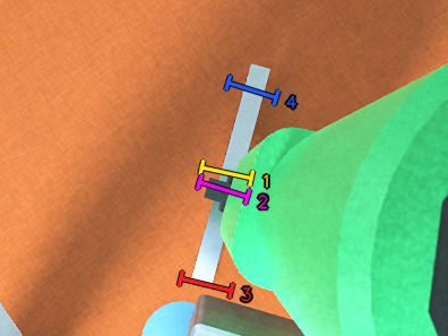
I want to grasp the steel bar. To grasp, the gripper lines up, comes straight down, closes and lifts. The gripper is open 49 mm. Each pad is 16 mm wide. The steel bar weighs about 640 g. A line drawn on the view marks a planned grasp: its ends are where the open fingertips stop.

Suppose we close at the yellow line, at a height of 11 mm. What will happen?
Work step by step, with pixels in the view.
Open fingertips: (201, 167) and (251, 178)
Way in: clear.
The fingers overlap it by 9 mm from their tips.
Width at the pads: 19 mm
Once gripped, the pads press on it head-on.
Weight: about 640 g
Center of mass: (230, 172), 2 mm horizontally from the middle of where it's gripped
The pads can hold that.
Answer: It's held firmly, and lifts cleanly.
